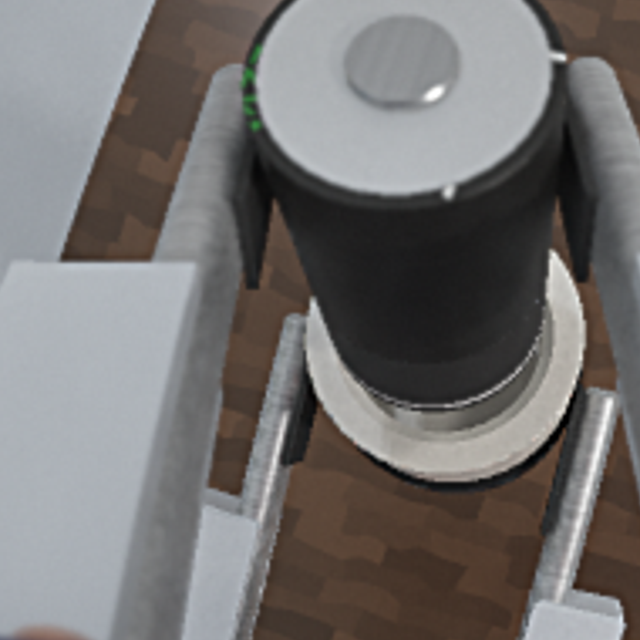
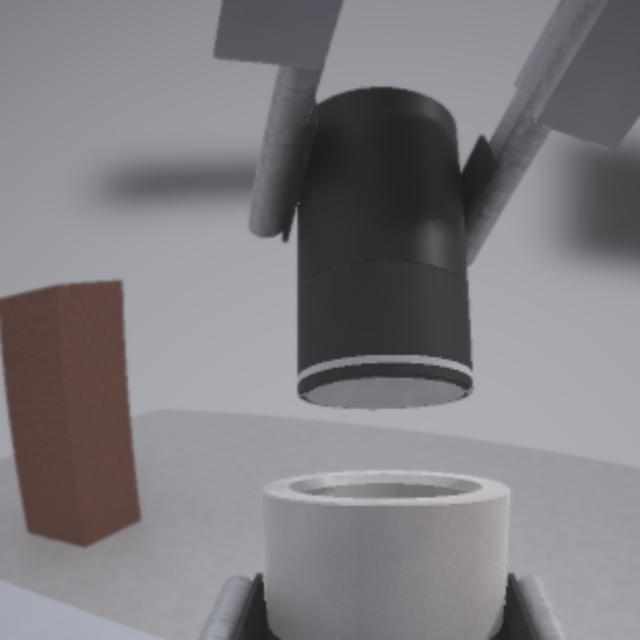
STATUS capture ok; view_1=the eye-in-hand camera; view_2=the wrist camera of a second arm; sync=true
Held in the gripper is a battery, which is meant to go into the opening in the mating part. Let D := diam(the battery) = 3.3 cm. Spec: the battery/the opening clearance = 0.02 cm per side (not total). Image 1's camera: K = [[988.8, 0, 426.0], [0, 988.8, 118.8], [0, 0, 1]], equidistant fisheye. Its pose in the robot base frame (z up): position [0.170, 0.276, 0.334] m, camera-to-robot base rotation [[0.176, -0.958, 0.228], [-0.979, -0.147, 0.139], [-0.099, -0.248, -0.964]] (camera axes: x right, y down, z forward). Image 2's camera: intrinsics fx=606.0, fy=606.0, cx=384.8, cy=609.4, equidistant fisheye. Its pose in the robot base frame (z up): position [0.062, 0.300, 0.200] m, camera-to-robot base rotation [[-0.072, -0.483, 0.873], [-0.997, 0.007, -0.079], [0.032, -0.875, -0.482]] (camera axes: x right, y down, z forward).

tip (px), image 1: (435, 310)
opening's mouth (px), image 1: (443, 333)
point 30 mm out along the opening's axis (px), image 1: (428, 290)
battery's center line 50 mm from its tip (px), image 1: (410, 126)
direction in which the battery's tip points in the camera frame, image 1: [0.06, 0.57, 0.82]
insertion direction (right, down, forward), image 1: [0.09, 0.41, 0.91]
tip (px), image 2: (385, 395)
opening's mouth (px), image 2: (385, 483)
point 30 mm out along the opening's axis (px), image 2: (385, 328)
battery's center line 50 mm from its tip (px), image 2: (379, 171)
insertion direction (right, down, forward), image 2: [0.00, 0.94, 0.33]
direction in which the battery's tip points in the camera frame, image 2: [0.03, 0.99, 0.15]
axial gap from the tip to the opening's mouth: 17.1 mm
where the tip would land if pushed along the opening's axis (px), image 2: (385, 483)
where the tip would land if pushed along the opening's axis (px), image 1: (443, 333)

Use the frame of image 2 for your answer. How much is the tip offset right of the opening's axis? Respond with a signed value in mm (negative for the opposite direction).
+0.1

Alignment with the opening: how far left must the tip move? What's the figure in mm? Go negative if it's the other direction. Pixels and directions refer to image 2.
+0.1

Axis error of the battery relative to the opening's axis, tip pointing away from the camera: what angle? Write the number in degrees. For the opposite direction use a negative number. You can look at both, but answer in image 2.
-10

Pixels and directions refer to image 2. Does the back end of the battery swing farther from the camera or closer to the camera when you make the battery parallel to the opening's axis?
closer

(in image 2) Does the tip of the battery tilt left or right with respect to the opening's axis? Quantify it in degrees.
right, 1°

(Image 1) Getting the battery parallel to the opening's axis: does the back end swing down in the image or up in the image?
down

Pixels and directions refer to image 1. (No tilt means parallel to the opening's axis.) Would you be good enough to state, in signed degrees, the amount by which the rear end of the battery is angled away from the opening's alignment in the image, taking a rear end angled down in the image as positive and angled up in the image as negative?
-10°
